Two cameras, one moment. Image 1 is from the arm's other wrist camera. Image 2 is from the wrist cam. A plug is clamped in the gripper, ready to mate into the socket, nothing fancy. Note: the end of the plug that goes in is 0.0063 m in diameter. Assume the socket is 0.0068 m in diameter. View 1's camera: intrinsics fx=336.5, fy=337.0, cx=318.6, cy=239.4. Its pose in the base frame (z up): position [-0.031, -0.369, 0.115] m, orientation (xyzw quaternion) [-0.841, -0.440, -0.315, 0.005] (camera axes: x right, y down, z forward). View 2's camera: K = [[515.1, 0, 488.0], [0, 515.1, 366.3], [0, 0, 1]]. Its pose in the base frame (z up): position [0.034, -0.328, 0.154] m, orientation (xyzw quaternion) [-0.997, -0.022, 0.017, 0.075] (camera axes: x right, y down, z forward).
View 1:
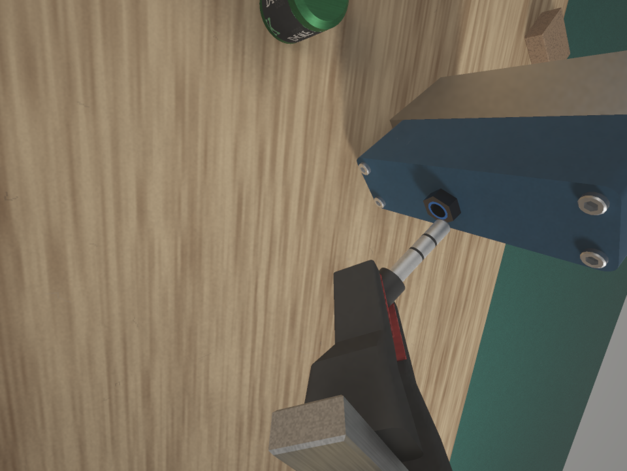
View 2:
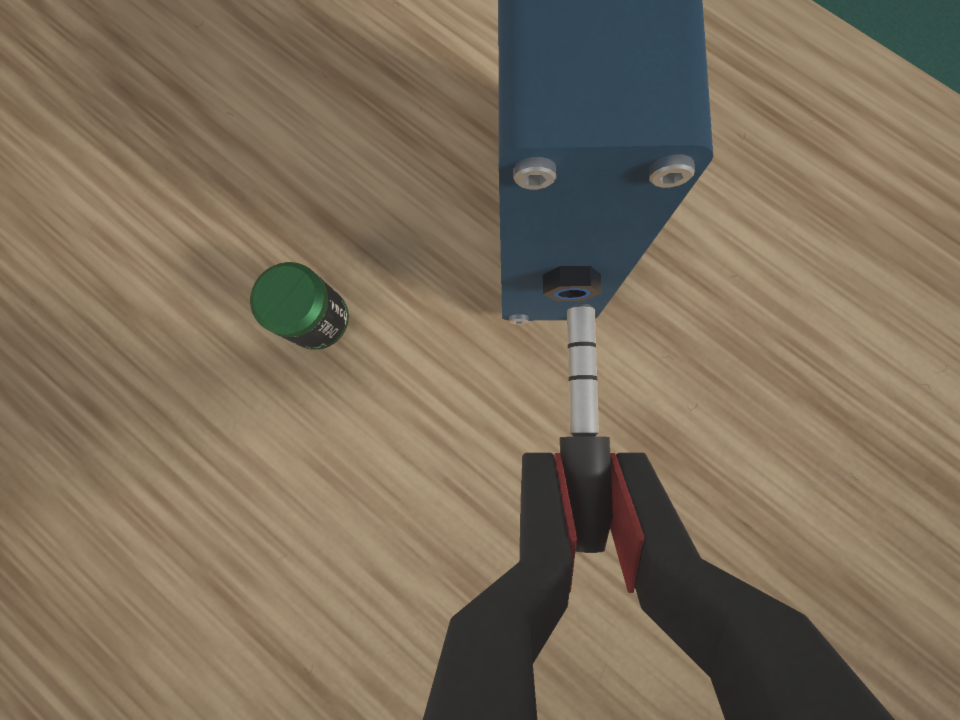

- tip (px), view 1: x=444, y=224
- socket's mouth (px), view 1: x=437, y=210
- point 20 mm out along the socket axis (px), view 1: x=404, y=243
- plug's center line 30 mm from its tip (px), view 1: x=392, y=279
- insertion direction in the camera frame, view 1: [0.72, -0.65, 0.26]
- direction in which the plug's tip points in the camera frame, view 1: [0.71, -0.65, 0.28]
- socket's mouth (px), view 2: x=572, y=293
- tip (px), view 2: x=580, y=306
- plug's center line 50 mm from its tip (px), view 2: x=587, y=531
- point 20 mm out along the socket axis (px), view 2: x=574, y=374
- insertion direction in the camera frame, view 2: [0.00, -0.99, 0.15]
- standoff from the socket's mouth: 5.0 mm
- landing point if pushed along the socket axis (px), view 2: x=580, y=285
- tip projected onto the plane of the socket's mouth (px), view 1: x=452, y=216
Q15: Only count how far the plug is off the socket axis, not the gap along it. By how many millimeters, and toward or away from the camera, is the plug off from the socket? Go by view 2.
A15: 6.2 mm toward the camera.
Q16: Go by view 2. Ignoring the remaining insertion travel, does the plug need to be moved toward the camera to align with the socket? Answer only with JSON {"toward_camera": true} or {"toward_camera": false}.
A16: {"toward_camera": false}
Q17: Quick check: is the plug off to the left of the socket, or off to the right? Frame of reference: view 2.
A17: It's off to the right.
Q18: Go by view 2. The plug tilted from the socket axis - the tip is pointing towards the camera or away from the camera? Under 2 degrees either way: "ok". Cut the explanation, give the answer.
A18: ok
